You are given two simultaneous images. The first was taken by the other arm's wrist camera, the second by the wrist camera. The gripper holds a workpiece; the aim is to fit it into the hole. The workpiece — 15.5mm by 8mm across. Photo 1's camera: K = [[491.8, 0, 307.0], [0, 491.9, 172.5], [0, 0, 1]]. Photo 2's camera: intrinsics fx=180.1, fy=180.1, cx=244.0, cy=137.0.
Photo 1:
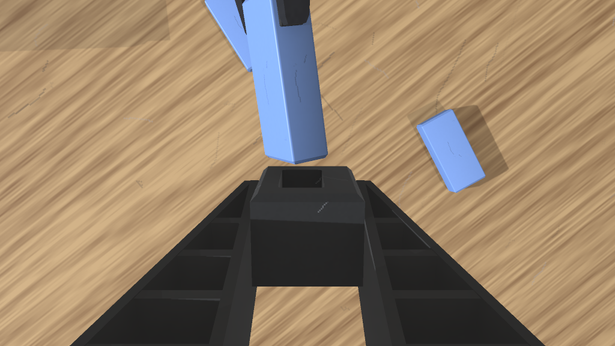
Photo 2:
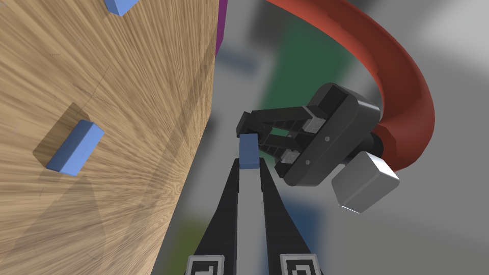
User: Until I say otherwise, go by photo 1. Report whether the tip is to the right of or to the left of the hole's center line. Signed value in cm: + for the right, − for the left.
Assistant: -0.12
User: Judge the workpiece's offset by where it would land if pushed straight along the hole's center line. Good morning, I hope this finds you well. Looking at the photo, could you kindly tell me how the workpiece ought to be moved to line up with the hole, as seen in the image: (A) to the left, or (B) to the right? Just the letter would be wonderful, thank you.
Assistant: B
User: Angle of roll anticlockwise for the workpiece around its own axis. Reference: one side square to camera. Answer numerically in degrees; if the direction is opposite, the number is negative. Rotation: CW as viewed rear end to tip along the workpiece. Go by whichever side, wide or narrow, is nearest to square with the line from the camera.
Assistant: +23.2
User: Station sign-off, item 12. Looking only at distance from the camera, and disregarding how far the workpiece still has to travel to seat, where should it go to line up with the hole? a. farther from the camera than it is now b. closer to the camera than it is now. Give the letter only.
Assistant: b
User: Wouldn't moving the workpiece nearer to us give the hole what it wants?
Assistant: Yes
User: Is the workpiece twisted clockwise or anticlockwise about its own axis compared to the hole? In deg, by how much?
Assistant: Anticlockwise, 25.9°
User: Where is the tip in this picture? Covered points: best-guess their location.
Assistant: [295, 157]
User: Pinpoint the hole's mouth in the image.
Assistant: [301, 178]
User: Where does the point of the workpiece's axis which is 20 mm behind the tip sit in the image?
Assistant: [282, 61]
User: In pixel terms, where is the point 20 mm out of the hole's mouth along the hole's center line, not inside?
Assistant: [301, 77]
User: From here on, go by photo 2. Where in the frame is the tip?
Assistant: [248, 136]
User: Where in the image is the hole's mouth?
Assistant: [254, 135]
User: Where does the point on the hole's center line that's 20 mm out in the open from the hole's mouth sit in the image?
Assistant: [256, 149]
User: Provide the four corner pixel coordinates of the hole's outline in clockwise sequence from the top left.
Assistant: [247, 128], [264, 133], [259, 141], [244, 136]
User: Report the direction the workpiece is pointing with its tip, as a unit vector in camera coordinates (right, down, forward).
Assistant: [0.00, -0.68, 0.73]
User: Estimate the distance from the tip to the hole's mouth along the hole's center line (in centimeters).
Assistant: 0.32 cm
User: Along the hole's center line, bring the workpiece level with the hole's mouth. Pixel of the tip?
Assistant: [248, 134]
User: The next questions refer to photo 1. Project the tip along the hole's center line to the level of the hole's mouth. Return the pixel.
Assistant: [295, 172]
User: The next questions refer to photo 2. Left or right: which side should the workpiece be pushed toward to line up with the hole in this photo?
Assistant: right
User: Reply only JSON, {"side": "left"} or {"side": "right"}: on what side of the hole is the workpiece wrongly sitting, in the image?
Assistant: {"side": "left"}
